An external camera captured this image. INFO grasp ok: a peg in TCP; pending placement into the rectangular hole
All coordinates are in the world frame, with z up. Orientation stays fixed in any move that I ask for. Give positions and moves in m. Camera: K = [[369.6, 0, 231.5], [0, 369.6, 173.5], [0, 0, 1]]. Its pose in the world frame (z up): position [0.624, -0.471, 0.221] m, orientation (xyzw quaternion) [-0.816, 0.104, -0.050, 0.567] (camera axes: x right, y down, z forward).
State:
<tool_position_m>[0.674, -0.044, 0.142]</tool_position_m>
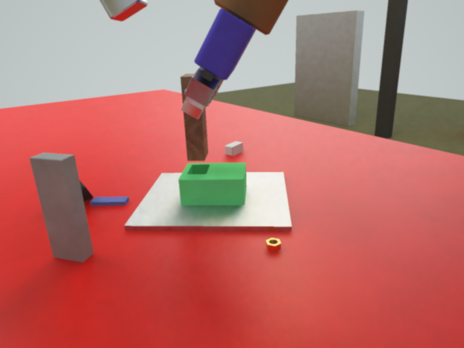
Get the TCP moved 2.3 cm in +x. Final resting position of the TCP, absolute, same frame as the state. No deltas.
[0.697, -0.044, 0.142]
